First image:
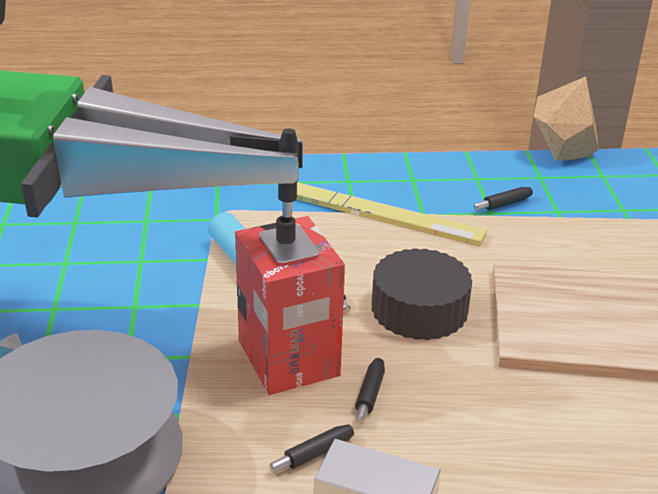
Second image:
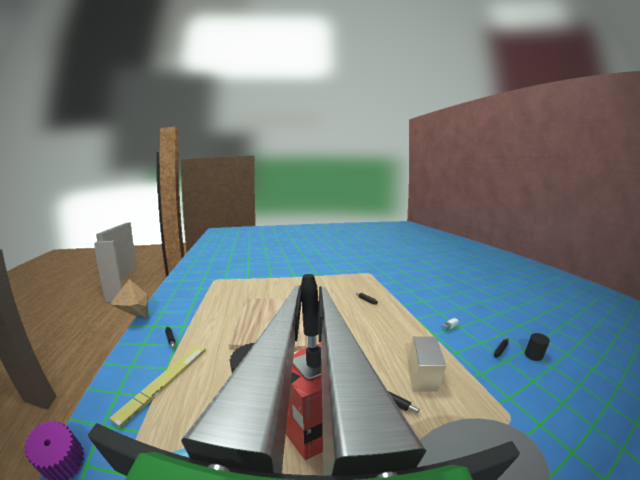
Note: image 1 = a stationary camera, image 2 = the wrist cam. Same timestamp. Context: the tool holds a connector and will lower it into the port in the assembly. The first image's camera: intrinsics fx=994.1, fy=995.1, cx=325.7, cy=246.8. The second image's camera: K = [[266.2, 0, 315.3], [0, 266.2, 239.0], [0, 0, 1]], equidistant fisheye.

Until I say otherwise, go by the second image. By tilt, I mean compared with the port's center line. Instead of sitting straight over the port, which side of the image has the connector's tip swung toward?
Right

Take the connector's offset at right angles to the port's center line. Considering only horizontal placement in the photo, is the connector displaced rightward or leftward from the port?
It's displaced leftward.

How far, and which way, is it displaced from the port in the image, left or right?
1.0 mm left

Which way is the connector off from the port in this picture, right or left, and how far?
Left, 1.0 mm
